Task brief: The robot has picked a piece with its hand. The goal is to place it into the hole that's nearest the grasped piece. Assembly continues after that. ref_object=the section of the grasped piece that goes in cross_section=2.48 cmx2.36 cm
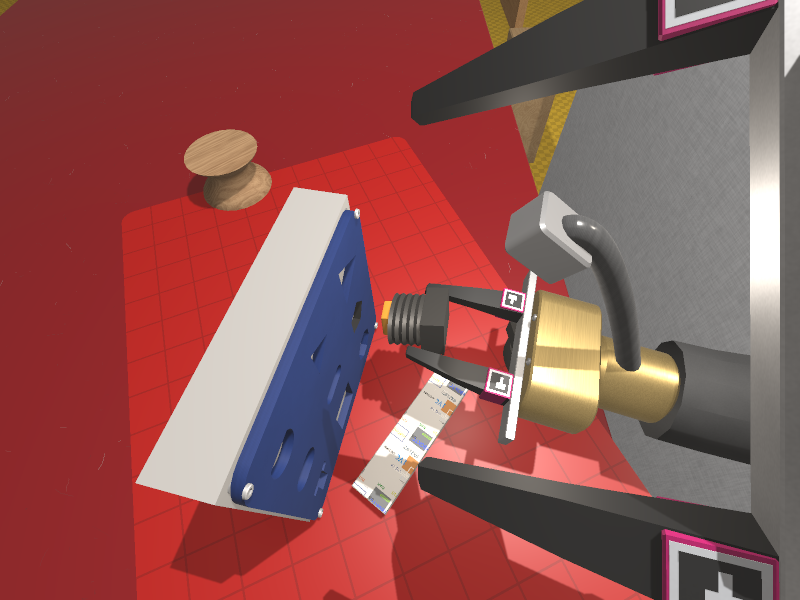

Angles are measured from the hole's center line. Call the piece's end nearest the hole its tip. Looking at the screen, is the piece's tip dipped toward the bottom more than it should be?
Yes
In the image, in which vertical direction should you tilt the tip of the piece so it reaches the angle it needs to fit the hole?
Up
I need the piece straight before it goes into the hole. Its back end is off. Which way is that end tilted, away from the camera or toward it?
Toward the camera.
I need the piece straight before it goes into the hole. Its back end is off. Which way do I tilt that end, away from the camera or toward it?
Away from the camera.
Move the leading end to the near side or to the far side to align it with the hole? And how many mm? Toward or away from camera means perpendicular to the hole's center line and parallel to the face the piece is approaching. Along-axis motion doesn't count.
Can't tell exactly from this view: probably between 1.0 mm to the near side and 12.0 mm to the far side. A closer look or another angle would help.
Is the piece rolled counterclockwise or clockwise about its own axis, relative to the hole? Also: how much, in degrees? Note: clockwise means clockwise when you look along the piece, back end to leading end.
clockwise, 21 degrees
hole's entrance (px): [357, 315]
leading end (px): [385, 317]
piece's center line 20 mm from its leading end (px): [411, 318]
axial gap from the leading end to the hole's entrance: 22.4 mm
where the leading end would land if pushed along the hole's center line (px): [355, 312]
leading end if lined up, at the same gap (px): [385, 321]
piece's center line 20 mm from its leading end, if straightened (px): [411, 322]
